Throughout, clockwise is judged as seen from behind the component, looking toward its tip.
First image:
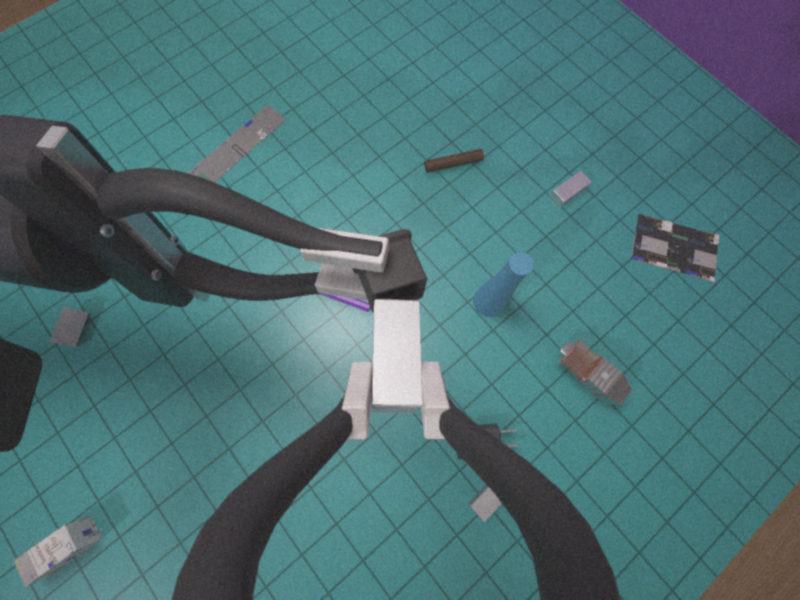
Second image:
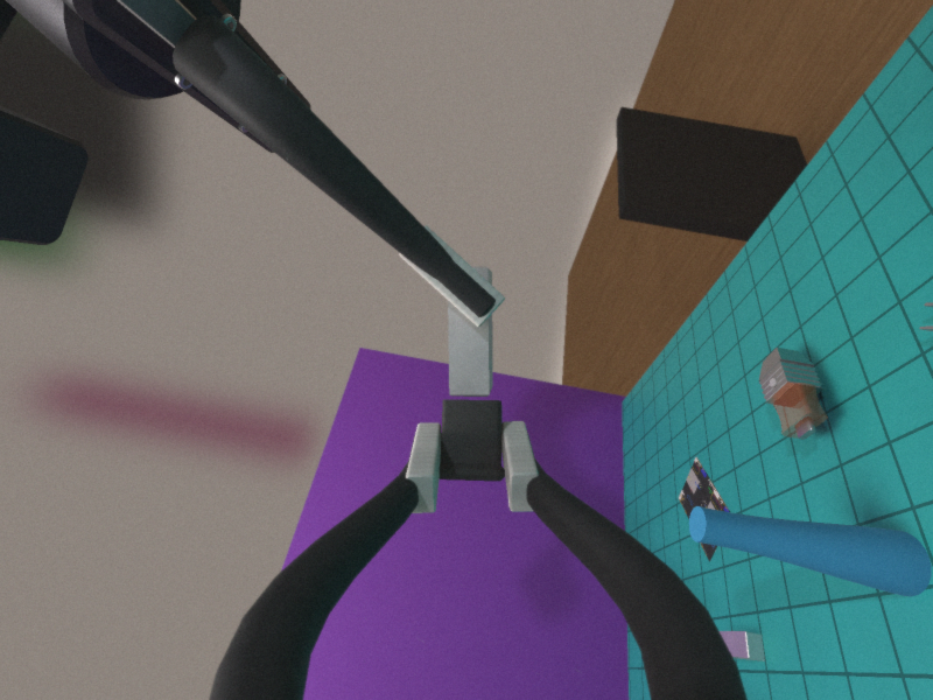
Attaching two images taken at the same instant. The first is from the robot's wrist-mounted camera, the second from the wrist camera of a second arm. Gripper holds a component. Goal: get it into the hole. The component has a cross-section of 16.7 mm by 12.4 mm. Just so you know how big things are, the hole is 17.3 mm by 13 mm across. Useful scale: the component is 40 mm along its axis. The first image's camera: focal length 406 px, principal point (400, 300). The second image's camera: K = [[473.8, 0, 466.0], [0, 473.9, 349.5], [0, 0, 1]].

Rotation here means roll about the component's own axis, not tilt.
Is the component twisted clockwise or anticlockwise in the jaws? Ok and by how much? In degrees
5.1 degrees clockwise

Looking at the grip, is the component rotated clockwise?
Yes
